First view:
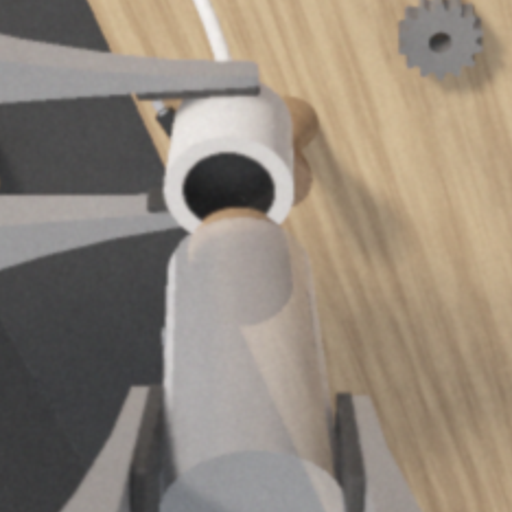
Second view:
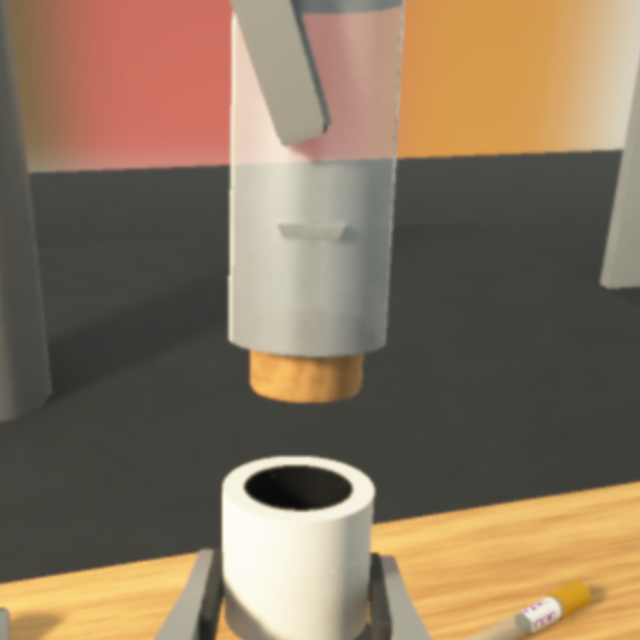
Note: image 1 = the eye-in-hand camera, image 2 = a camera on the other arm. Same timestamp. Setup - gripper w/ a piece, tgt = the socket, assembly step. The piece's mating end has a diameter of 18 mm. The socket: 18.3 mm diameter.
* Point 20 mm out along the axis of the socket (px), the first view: [224, 255]
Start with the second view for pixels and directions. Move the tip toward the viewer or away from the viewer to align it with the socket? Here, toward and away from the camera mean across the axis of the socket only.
Toward
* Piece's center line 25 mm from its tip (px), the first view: [243, 343]
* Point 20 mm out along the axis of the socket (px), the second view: [301, 371]
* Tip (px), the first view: [238, 247]
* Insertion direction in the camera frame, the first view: [0.05, -0.54, 0.84]
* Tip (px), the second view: [305, 387]
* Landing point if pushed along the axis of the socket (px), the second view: [303, 480]
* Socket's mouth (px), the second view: [298, 486]
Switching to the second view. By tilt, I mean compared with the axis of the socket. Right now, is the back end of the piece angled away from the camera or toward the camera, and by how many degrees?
Away from the camera, 4 degrees
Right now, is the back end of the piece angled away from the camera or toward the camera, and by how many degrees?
Away from the camera, 4 degrees
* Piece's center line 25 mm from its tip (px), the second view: [310, 232]
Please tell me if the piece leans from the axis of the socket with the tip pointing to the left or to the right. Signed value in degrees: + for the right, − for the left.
0
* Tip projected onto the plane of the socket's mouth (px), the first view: [241, 195]
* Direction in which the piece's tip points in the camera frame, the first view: [-0.01, -0.54, 0.84]
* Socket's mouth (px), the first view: [228, 191]
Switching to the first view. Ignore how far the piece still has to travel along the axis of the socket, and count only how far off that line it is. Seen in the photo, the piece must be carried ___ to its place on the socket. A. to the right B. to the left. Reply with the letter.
B
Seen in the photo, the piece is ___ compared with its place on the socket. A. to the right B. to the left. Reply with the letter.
A
